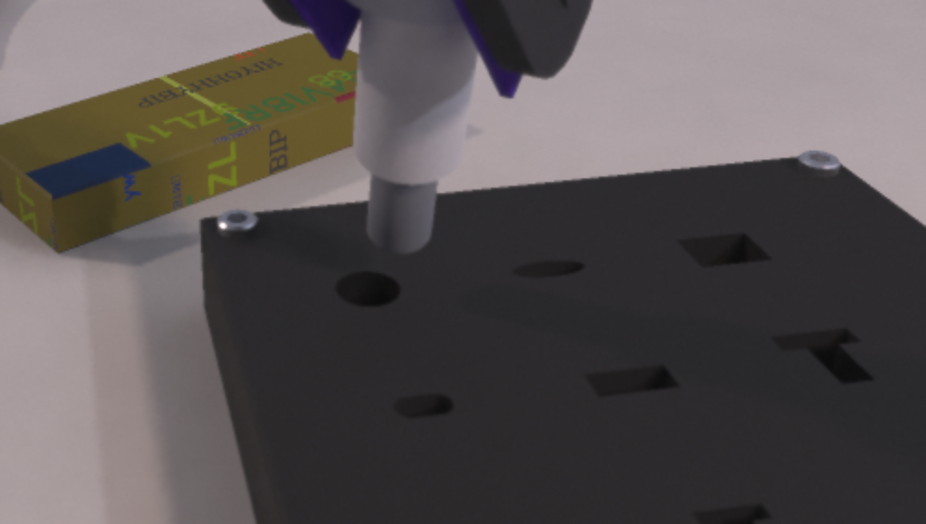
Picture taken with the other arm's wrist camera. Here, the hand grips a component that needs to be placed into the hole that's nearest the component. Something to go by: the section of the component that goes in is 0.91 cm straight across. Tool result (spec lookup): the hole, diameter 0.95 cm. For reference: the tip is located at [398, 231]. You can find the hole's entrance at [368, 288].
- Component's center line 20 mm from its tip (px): [409, 127]
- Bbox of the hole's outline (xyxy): [335, 271, 400, 306]
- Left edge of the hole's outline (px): [335, 287]
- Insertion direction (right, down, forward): [0.04, 0.89, 0.45]
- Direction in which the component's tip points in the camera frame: [0.04, 0.73, 0.69]
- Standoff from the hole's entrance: 9.4 mm
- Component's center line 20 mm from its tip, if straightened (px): [403, 104]
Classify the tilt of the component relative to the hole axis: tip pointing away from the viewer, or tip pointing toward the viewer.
Away
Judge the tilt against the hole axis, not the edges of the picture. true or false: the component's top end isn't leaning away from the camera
true
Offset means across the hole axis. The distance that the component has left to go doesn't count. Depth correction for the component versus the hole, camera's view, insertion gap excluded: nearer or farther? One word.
nearer
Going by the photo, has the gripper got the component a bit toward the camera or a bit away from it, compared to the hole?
A bit away from the camera, 1.0 mm.
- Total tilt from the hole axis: 17 degrees
